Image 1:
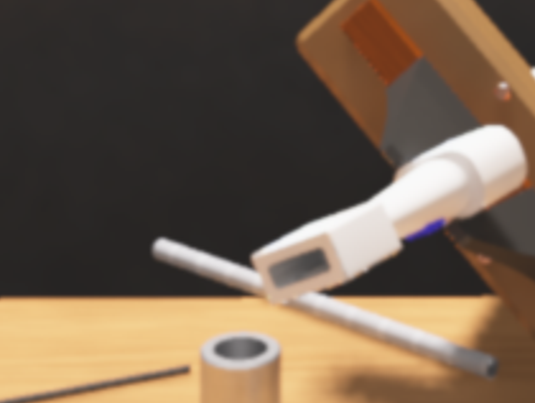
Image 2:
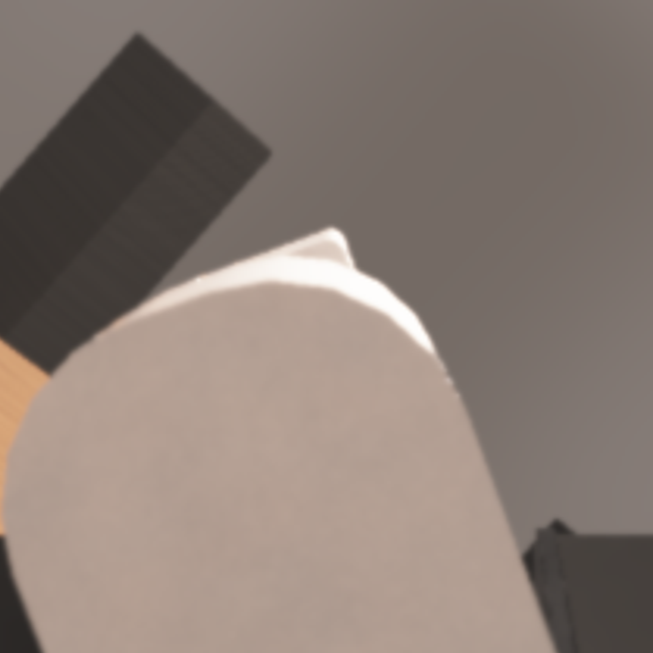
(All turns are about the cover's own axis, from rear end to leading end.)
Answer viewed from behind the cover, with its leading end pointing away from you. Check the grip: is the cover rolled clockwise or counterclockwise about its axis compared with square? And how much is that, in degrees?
20° counterclockwise
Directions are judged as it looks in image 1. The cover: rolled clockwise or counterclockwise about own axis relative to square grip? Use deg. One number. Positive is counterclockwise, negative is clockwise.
-20
